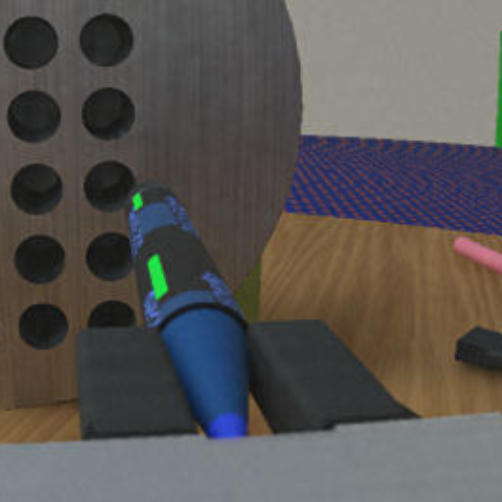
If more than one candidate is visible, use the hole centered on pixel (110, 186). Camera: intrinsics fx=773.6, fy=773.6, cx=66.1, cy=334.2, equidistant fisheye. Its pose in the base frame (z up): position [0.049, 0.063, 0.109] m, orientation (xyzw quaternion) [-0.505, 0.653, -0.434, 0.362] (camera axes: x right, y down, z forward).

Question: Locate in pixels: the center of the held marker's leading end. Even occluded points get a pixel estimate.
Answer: (151, 206)
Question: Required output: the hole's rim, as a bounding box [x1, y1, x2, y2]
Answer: [83, 160, 136, 212]
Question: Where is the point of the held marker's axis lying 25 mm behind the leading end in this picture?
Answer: (158, 226)
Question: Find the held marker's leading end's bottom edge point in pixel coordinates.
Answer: (150, 228)
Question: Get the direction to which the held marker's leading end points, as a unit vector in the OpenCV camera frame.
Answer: [0.04, -0.34, 0.94]
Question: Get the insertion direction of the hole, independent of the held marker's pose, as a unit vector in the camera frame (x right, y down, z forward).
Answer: [-0.03, -0.36, 0.93]
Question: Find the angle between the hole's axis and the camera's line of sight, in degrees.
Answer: 11
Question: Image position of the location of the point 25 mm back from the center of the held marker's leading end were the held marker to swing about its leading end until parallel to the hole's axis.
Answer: (166, 229)
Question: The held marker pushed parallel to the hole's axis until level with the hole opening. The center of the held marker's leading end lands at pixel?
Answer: (138, 186)
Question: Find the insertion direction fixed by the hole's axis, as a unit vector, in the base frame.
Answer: [0.98, -0.20, 0.00]
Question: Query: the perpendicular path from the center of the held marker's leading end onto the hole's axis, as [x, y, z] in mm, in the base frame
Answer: [1.6, 7.8, 0.1]
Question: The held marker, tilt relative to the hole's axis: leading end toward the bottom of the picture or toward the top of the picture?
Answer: down
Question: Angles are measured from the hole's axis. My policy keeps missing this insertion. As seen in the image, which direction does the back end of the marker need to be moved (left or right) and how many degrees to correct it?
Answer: Right, 4 degrees
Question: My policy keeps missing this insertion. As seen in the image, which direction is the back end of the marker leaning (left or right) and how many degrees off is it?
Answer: Left, 4 degrees
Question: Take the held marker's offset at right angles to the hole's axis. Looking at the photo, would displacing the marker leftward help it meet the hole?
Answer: Yes
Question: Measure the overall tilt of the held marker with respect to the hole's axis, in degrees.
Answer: 4
